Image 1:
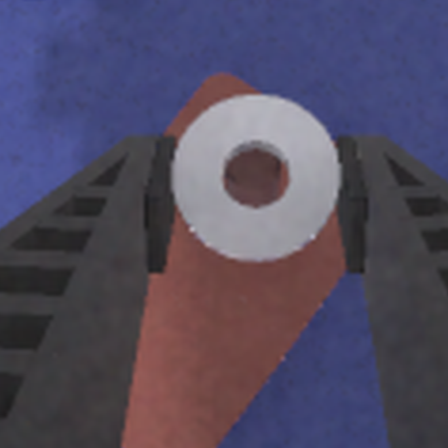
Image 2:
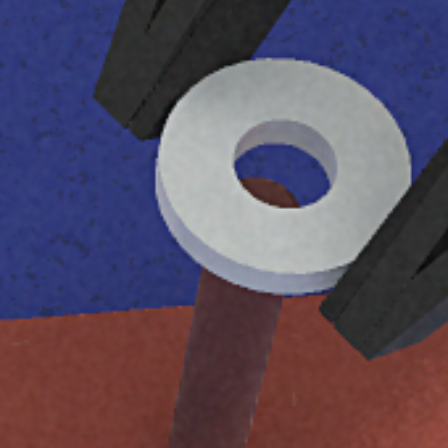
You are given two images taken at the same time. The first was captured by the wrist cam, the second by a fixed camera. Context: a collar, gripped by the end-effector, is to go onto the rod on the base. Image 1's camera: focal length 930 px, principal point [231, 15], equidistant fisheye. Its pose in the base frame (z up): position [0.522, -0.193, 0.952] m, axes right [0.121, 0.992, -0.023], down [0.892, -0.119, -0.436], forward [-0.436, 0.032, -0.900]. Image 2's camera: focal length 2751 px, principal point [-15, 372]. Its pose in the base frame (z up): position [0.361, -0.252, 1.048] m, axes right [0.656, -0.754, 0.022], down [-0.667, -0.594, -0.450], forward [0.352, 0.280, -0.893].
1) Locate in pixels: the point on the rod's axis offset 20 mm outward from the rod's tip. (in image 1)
[252, 116]

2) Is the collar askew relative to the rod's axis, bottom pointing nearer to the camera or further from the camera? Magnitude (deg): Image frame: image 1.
further, 2°

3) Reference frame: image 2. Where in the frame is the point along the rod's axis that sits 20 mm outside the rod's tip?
[282, 100]

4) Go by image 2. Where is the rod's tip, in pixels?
[258, 212]

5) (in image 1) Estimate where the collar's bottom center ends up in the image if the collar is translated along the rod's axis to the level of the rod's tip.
[256, 182]

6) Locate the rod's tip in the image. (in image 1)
[252, 161]

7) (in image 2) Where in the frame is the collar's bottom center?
[279, 186]

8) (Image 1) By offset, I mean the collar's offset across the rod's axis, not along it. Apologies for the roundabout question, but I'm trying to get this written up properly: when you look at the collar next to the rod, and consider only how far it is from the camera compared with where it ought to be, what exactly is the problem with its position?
It's too close to the camera

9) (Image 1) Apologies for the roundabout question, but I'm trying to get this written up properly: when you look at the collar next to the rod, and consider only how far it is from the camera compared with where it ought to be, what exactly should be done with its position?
Move it farther from the camera

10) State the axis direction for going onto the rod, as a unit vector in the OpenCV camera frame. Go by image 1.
[0.02, 0.44, 0.90]

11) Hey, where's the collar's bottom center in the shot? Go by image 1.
[256, 181]

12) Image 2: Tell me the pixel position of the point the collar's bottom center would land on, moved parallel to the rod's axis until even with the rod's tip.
[278, 189]
